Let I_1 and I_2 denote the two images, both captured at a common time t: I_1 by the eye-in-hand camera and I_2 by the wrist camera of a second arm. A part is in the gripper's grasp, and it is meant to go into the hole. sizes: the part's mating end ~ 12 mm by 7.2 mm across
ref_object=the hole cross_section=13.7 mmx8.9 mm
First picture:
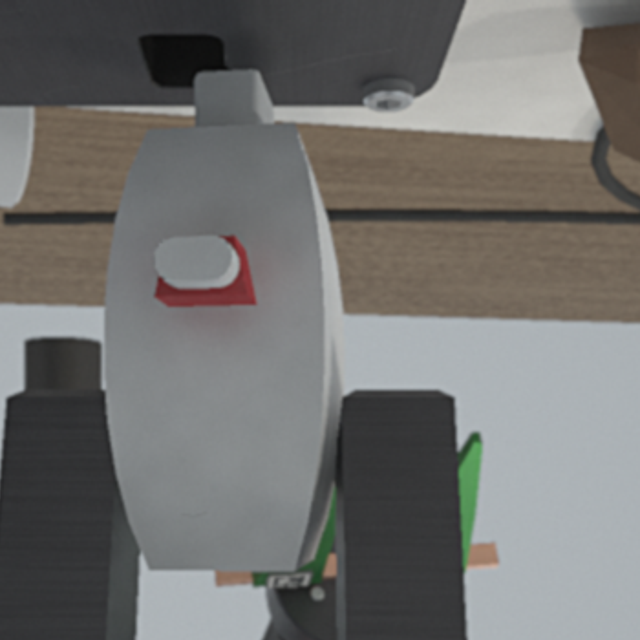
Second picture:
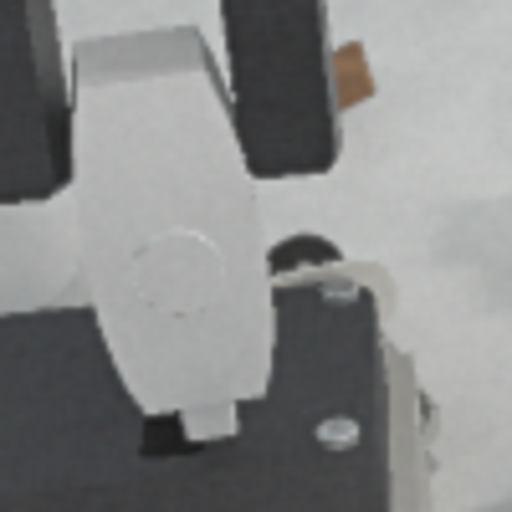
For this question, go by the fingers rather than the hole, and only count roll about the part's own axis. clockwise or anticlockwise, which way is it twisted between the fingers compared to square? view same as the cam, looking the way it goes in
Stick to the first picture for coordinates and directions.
anticlockwise
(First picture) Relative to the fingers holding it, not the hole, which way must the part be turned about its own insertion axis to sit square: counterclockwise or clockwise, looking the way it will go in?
Clockwise
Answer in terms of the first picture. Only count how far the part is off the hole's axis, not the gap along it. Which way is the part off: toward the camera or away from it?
Away from the camera, 1.3 mm.
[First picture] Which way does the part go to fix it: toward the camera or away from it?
Toward the camera, 1.3 mm.
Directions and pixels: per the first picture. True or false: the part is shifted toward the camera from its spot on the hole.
False
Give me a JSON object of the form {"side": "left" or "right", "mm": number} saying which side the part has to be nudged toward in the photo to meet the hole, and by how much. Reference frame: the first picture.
{"side": "left", "mm": 5.7}
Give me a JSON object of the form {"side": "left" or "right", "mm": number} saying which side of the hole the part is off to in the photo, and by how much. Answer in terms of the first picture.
{"side": "right", "mm": 5.7}
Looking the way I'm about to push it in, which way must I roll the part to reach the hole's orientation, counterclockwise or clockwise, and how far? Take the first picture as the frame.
Clockwise, 7.6°.
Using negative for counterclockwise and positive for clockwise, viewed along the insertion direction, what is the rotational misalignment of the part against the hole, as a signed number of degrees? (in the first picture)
-7.6°
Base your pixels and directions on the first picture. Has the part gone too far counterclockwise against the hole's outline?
Yes
